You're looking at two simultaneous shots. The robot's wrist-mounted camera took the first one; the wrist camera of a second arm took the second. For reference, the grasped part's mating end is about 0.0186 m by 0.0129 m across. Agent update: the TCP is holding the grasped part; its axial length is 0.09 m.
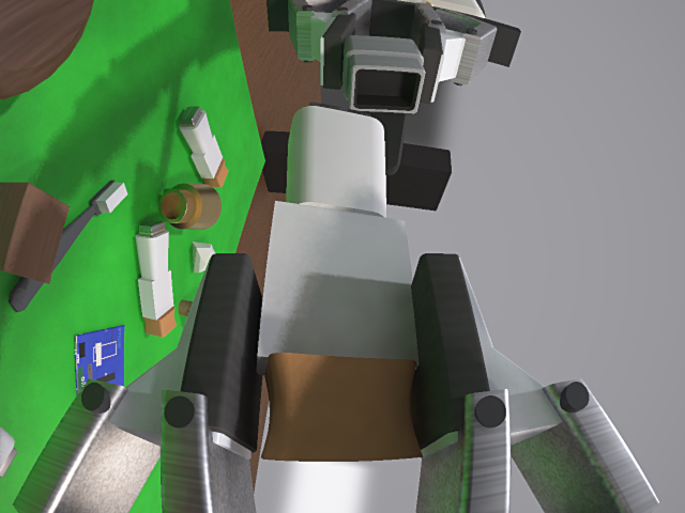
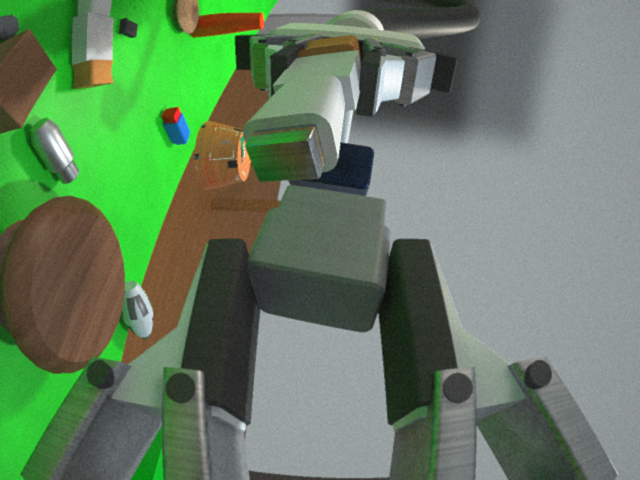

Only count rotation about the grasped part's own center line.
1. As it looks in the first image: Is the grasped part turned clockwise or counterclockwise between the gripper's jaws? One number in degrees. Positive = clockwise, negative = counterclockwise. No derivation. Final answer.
+13.1
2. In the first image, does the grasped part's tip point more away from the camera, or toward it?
Away
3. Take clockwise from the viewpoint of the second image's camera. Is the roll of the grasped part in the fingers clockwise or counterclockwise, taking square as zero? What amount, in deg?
13.1° counterclockwise
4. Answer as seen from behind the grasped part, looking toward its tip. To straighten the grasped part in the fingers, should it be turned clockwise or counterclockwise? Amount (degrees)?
13.1° counterclockwise
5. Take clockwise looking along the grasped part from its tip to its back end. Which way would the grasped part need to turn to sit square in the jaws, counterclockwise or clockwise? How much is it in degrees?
13.1° clockwise
